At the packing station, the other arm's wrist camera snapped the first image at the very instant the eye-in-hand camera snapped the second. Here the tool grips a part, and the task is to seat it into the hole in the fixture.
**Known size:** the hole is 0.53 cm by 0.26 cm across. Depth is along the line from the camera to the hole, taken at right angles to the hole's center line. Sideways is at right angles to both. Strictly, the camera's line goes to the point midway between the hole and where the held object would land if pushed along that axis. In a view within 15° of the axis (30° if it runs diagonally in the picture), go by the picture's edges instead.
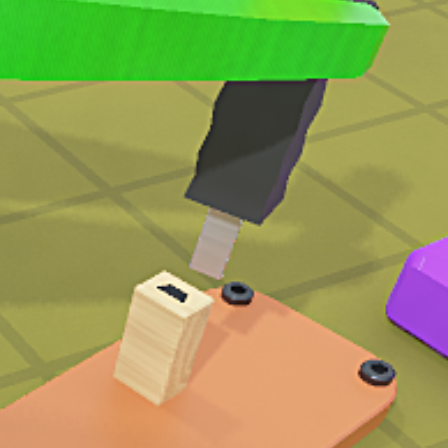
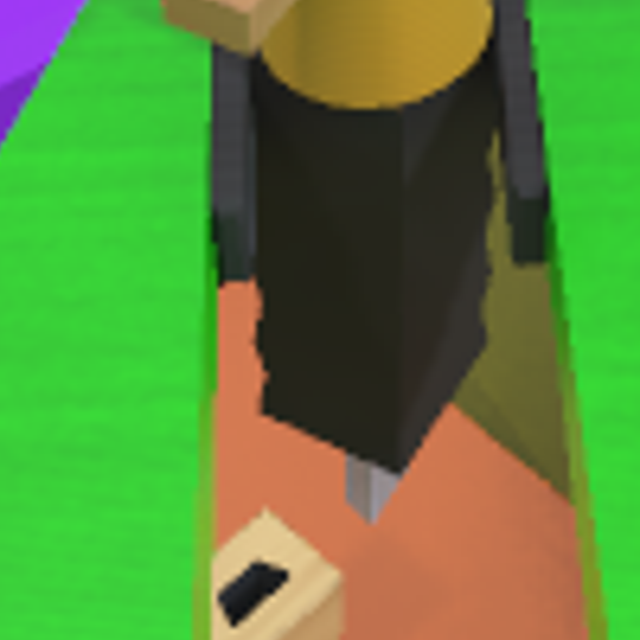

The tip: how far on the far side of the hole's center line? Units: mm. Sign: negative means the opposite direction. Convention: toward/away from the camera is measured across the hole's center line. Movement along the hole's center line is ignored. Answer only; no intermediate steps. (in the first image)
-7
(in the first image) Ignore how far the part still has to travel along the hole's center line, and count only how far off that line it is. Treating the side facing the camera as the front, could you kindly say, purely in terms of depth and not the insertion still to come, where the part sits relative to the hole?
In front of it
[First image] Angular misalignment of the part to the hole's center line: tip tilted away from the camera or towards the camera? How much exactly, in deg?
2° towards
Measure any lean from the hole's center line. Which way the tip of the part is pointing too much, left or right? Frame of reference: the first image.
It points too much to the left.
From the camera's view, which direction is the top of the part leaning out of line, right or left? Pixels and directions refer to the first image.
Right
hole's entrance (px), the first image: [174, 292]
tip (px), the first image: [206, 270]
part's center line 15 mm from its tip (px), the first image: [241, 176]
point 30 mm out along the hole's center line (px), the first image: [225, 111]
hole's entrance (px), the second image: [249, 589]
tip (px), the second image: [375, 489]
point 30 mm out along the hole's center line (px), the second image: [244, 326]
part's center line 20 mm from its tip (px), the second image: [374, 289]
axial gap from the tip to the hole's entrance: 10 mm
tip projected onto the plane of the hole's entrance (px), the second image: [370, 565]
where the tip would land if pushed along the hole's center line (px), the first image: [190, 323]
